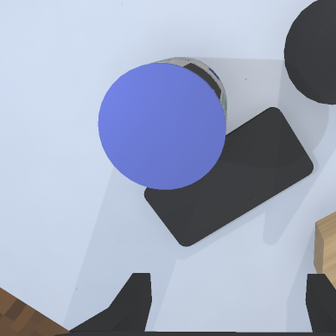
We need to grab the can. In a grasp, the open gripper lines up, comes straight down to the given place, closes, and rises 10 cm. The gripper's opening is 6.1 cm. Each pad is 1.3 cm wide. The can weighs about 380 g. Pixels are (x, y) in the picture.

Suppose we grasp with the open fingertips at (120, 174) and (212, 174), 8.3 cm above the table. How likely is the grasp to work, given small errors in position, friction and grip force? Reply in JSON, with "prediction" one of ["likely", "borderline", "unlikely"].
{"prediction": "unlikely"}
